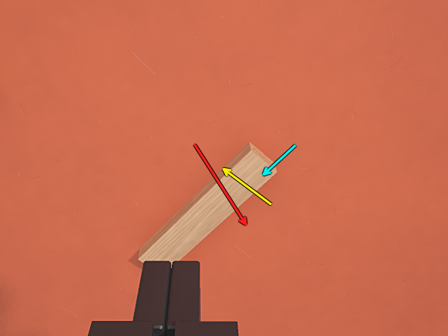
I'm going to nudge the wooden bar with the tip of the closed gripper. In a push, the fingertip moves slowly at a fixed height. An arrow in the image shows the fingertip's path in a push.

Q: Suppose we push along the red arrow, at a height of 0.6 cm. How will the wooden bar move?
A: It slides, and turns clockwise by about 50° (seen from above).
